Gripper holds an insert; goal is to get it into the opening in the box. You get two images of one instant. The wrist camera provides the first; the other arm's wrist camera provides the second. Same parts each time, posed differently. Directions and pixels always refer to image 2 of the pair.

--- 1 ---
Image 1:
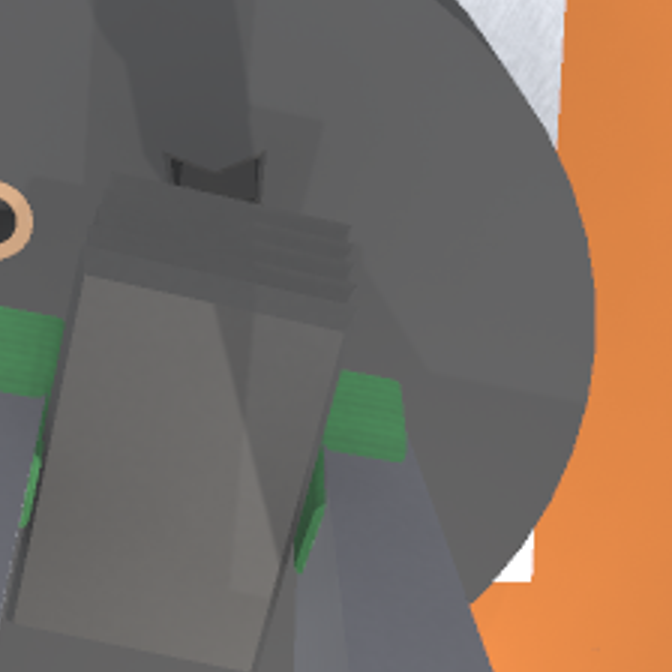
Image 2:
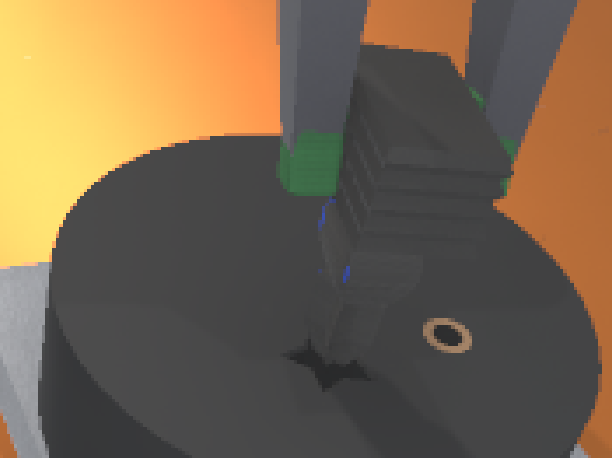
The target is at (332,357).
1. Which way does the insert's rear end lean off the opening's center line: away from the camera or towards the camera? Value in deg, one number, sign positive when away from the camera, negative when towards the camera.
1
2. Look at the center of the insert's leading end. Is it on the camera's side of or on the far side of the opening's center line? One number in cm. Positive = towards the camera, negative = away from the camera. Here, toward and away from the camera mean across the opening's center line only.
-0.01
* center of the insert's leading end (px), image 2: (331,355)
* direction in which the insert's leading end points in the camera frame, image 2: [-0.27, 0.77, 0.58]

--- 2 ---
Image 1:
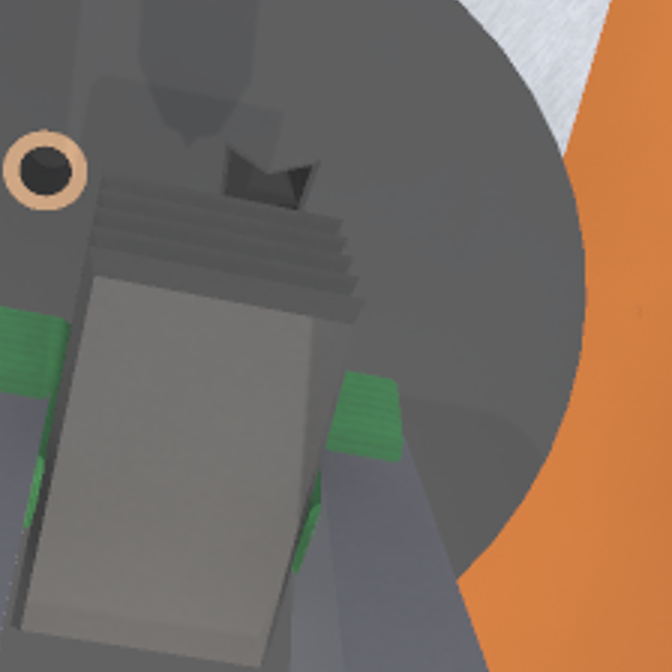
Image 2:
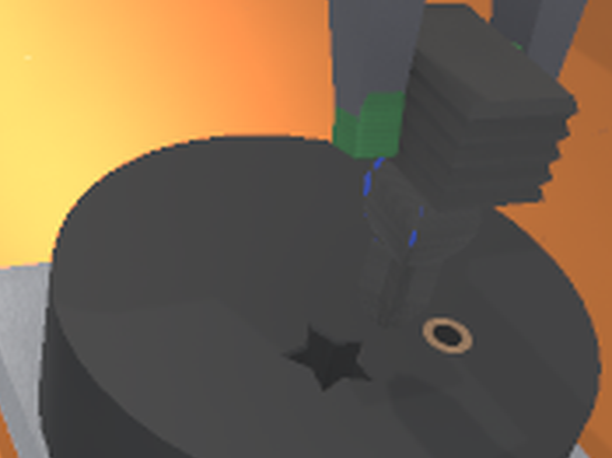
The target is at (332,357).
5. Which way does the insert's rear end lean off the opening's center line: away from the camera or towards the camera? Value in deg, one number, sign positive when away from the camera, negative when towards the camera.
2
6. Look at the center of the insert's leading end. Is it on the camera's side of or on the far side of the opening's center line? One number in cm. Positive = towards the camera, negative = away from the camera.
-0.56
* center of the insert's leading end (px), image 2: (384,320)
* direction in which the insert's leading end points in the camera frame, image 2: [-0.23, 0.79, 0.57]

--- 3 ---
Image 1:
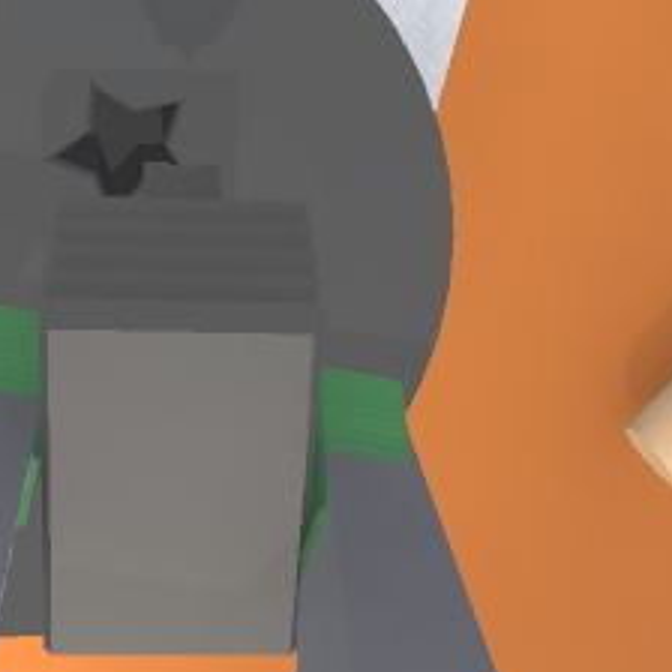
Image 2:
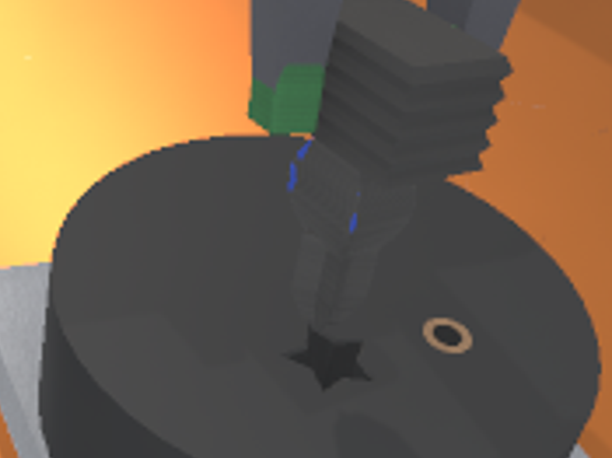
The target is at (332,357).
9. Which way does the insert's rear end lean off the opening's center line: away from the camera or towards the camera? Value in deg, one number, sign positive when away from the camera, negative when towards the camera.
6
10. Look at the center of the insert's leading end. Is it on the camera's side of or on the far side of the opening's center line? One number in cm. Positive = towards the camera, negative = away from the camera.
0.45
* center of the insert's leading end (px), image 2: (320,320)
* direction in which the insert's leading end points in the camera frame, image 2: [-0.21, 0.84, 0.51]

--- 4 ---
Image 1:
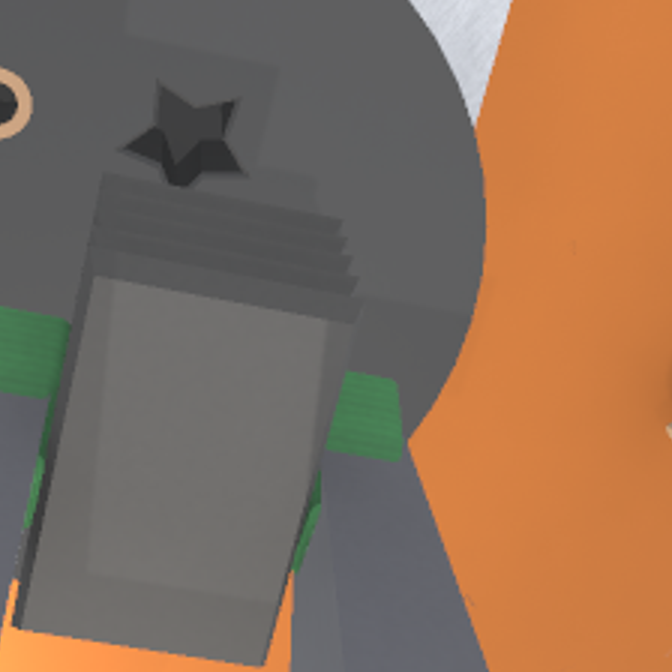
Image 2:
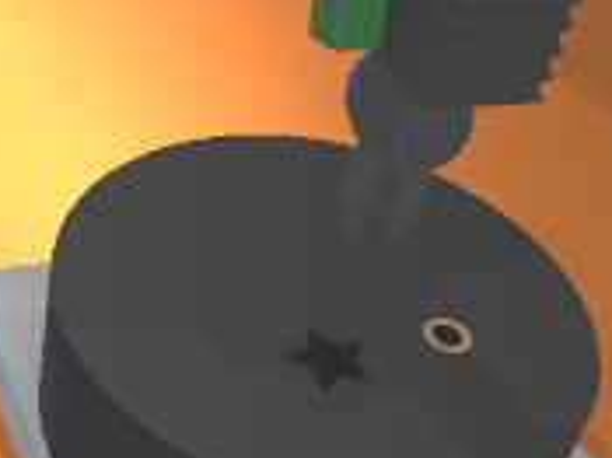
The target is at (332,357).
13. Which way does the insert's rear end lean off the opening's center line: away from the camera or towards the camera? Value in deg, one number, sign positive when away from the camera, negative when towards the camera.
0
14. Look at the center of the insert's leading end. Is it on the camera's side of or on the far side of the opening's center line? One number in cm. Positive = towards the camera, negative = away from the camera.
0.00
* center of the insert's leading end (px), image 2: (368,238)
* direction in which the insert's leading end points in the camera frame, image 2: [-0.24, 0.77, 0.60]

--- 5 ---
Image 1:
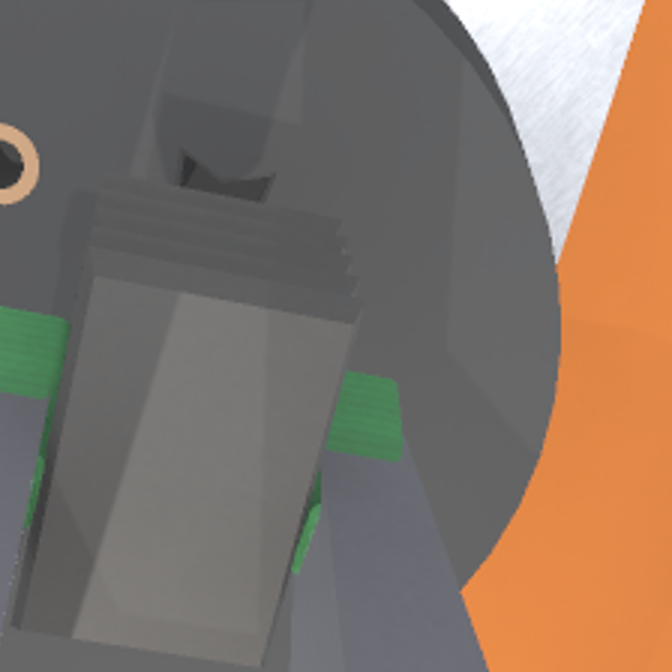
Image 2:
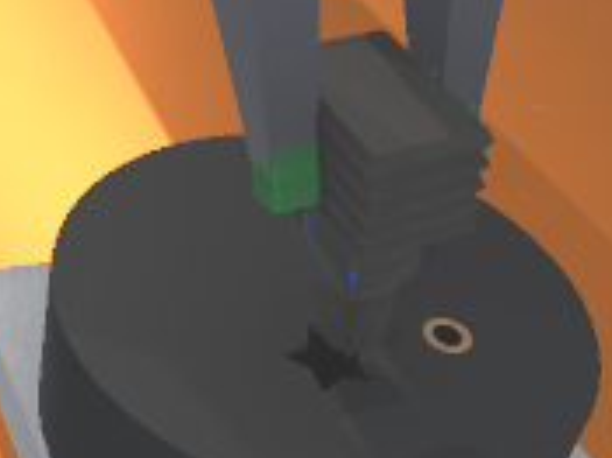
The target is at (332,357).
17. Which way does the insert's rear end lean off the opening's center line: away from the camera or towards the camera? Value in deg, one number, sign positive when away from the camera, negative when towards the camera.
-4
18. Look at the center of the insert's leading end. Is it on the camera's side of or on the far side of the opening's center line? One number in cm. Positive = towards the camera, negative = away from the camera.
-0.14
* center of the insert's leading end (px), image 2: (349,346)
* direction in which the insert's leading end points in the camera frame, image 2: [-0.09, 0.75, 0.65]

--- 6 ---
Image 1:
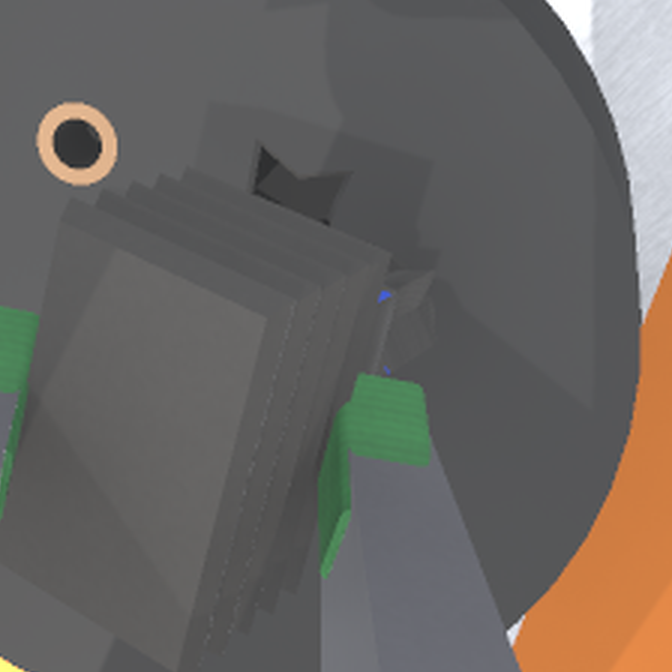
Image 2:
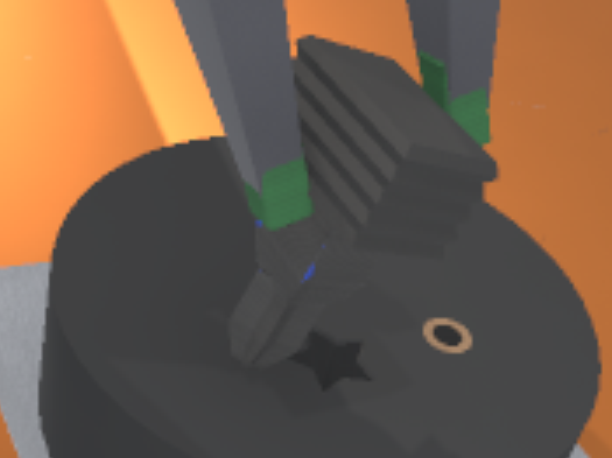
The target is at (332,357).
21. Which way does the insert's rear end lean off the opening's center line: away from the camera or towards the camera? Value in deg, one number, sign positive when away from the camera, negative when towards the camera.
11
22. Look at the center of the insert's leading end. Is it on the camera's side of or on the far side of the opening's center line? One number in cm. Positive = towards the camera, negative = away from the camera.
0.74
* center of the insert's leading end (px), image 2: (247,359)
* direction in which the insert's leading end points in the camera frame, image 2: [-0.48, 0.77, 0.41]
